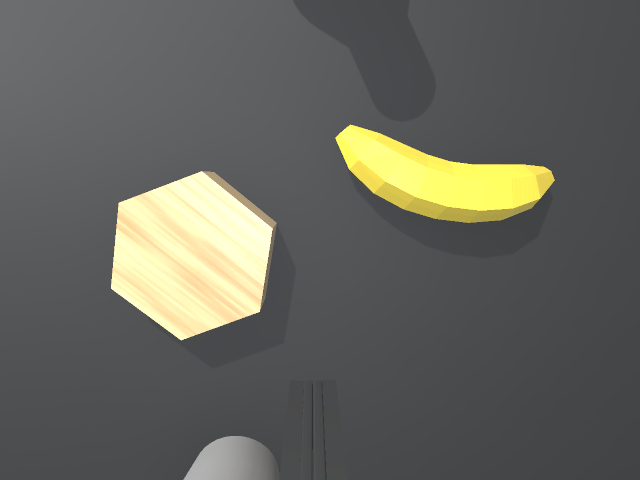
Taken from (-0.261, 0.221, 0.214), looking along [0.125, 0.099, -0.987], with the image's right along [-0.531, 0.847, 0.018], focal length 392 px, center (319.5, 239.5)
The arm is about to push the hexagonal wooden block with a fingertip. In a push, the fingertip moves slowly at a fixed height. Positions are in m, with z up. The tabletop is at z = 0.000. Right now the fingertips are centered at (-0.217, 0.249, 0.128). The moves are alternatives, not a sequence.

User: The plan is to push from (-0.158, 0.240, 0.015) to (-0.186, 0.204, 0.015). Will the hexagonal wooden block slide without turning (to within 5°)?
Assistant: Yes.

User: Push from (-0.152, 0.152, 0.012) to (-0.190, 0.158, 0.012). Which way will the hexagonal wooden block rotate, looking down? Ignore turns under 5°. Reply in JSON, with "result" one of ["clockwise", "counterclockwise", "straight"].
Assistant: {"result": "clockwise"}

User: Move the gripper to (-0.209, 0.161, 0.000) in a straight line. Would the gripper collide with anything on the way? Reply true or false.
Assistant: true
